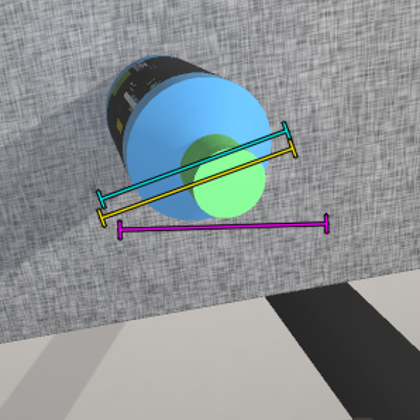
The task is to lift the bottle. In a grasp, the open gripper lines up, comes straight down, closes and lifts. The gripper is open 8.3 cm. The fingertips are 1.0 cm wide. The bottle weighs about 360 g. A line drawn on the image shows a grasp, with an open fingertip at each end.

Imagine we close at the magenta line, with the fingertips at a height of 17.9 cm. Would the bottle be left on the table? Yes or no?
Yes
